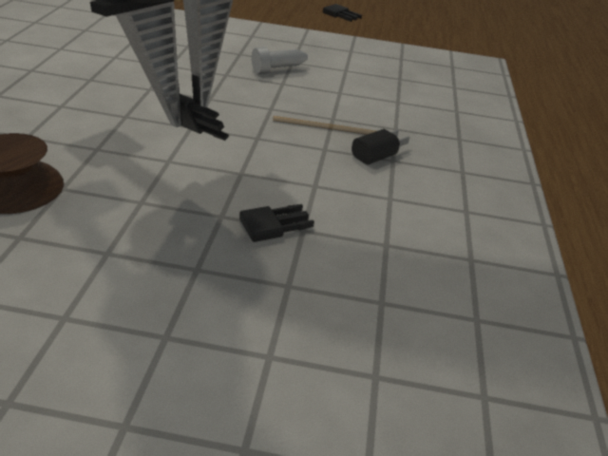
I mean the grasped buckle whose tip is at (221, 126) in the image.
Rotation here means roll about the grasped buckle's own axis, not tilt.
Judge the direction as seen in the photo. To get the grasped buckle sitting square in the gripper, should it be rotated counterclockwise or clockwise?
clockwise
